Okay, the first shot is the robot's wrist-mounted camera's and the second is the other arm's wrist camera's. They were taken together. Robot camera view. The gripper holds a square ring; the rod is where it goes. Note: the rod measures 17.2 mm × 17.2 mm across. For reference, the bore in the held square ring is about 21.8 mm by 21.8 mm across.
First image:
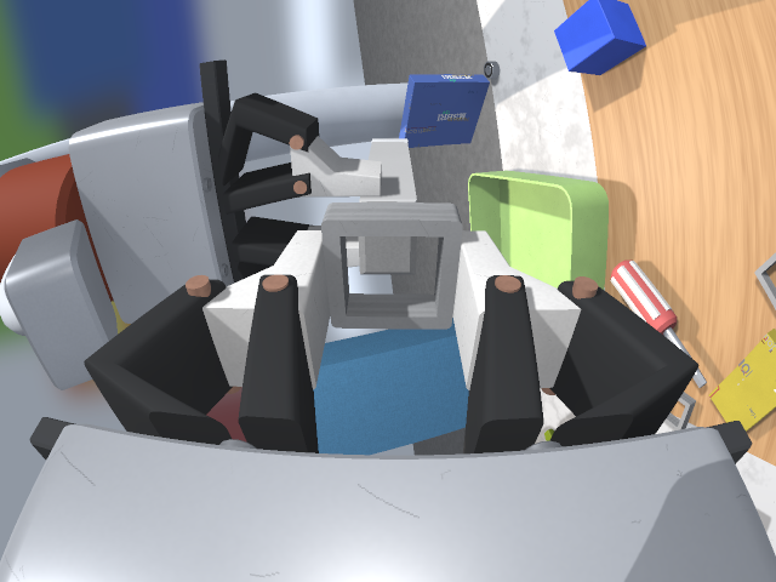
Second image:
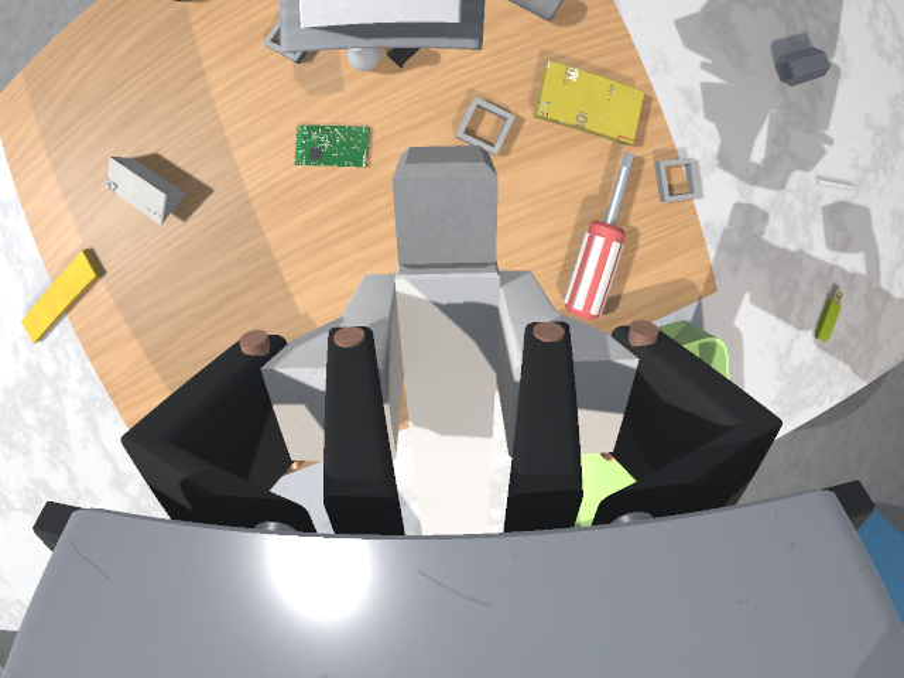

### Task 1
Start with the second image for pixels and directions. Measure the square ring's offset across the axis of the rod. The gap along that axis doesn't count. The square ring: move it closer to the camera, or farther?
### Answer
Closer
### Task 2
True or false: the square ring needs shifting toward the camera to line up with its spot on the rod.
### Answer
True
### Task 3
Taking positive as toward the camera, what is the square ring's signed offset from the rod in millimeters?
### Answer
-1.8 mm
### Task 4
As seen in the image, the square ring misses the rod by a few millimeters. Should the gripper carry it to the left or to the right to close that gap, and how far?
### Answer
To the right, 8.9 mm
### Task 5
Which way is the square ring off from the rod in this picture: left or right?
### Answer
left
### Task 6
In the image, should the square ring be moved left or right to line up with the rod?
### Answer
Right
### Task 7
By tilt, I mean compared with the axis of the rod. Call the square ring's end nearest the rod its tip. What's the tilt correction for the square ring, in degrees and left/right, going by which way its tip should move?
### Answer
3° right
